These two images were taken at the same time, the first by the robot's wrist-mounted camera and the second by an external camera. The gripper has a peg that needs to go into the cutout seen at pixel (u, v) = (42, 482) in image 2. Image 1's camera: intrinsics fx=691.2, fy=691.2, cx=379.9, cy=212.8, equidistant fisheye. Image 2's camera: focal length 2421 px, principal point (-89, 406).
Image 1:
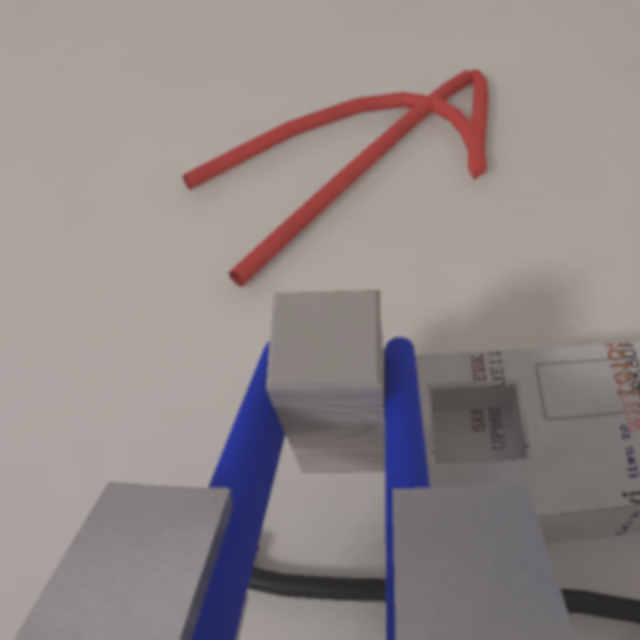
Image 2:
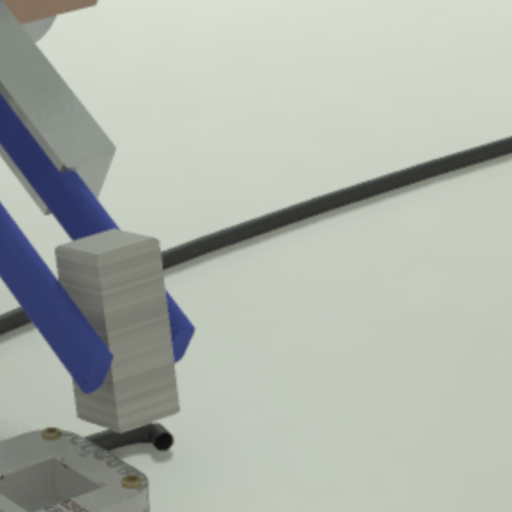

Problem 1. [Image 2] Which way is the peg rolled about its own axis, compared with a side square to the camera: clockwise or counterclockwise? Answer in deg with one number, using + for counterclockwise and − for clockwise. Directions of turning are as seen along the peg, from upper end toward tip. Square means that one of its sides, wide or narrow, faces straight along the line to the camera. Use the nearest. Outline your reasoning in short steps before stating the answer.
Across its tip, its midline runs from (101, 426) to (155, 407)
Square to the camera, that would run from (95, 421) to (162, 412)
So it's rolled about 33° counterclockwise
Answer: +33

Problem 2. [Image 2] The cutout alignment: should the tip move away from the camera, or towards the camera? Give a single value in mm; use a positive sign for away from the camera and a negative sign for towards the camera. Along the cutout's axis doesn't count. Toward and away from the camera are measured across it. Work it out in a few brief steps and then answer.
Image 2: tip at (128, 417), cutout at (42, 482)
Image 1: tip at (345, 434), cutout at (477, 421)
Let g be the gap along the axis, d the offset away from image 2's camera, and s the offset to the right in image 2
s ≈ 20.6 mm
In image 2 it looks 14.3 mm out along the axis: 0.89 g + 0.46 d - 0.01 s = 14.3
In image 1 it looks -7.3 mm out along the axis: 0.52 g - 0.8 d + 0.31 s = -7.3
Solving: g = 5.6 mm, d = 20.7 mm
Answer: -20.7

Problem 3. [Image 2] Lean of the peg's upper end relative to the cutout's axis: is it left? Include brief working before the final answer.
Tip at (128, 417)
30 mm back along its center line: (113, 295)
If it were straight, that would be at (124, 300)
The difference has a component of 11.2 px left
At about 4.35 px/mm, that's 11.2 / 4.35 = 2.6 mm
Its upper end leans asin(2.6 / 30) = 5° that way, so its tip points right
Answer: Yes

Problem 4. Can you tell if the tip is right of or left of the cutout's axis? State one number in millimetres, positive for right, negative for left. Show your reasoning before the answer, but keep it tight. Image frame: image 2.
Tip at (128, 417), cutout at (42, 482)
Gap along the axis ≈ 5.6 mm
Pushed straight in, it lands at (129, 438)
Its miss has a component of 88.5 px right
Scale that way ≈ 4.3 px/mm
Offset = 88.5 / 4.3 = 20.6 mm
Answer: +20.6

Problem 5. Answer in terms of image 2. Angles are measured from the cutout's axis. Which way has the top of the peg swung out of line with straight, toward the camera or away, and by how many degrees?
Away from the camera, 8°

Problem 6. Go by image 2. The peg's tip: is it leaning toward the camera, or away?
toward
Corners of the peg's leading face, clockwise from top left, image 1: (308, 400), (382, 399), (384, 469), (306, 470)
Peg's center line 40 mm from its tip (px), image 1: (326, 344)
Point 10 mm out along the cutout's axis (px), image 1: (481, 396)
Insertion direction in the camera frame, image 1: [0.03, 0.75, 0.66]
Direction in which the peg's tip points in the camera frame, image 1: [0.03, 0.63, 0.78]
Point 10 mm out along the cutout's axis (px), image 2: (40, 443)
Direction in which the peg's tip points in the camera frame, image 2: [0.15, 0.94, 0.30]
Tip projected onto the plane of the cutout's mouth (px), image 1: (347, 447)

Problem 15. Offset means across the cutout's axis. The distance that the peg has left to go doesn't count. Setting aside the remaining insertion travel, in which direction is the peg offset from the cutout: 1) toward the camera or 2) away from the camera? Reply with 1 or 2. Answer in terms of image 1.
1

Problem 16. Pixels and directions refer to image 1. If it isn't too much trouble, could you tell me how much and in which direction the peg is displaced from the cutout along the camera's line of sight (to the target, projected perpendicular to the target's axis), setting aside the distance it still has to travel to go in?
7.1 mm toward the camera
